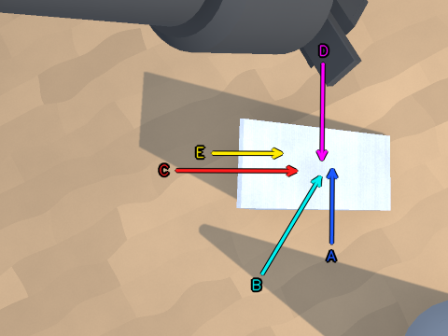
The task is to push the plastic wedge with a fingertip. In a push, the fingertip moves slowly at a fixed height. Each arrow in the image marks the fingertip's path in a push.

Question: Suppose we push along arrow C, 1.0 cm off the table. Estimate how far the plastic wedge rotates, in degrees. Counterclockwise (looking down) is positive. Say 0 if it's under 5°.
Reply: 0

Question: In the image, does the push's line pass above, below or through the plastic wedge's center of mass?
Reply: Through it

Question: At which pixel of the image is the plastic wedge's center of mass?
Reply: [301, 169]

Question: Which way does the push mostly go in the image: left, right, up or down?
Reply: right

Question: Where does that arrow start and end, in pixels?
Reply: From [176, 170] to [295, 171]
